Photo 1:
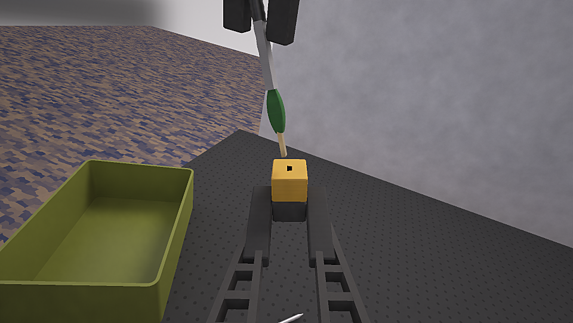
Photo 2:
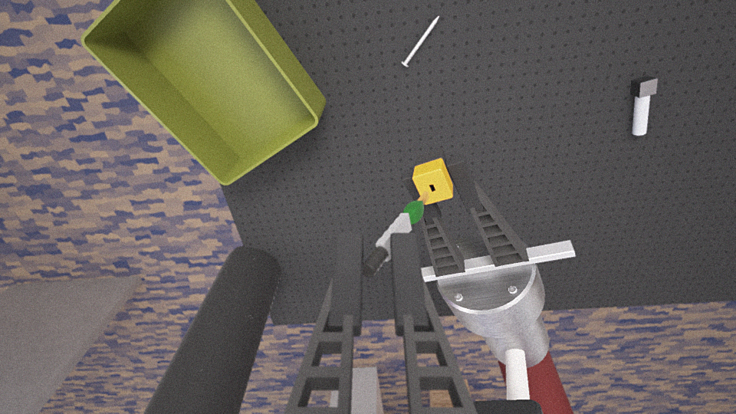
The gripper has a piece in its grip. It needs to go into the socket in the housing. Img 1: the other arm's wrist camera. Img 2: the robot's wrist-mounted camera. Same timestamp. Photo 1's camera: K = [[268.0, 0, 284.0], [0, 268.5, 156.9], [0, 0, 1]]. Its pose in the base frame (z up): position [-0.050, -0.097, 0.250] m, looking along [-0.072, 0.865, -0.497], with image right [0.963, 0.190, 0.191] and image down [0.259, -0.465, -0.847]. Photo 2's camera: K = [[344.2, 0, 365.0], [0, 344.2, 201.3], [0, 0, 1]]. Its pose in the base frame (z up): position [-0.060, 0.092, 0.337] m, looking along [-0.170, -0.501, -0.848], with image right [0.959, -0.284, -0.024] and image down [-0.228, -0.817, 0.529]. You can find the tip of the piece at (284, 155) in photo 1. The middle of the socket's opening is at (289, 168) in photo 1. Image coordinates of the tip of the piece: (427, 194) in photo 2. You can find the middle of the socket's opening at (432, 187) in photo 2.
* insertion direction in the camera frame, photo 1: [0.00, 0.88, 0.47]
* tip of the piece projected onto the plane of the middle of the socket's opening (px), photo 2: (428, 188)
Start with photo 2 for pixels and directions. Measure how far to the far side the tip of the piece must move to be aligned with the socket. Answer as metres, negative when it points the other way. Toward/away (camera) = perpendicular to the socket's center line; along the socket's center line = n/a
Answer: -0.0005
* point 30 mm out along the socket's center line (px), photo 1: (289, 100)
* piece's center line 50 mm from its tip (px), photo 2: (384, 249)
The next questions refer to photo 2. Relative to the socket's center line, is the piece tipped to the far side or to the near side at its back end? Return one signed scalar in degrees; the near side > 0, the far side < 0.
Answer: 6.9
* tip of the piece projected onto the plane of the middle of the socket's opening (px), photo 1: (284, 167)
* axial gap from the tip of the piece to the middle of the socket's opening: 0.0059 m
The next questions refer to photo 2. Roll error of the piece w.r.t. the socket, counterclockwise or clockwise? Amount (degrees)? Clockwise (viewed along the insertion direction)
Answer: Can't tell exactly from this view: probably between 17.0 degrees clockwise and 17.0 degrees counterclockwise. A closer look or another angle would help.
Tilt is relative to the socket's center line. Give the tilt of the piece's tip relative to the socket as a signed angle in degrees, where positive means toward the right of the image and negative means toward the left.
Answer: +14.8°
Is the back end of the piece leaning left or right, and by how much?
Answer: Left, 14.8°
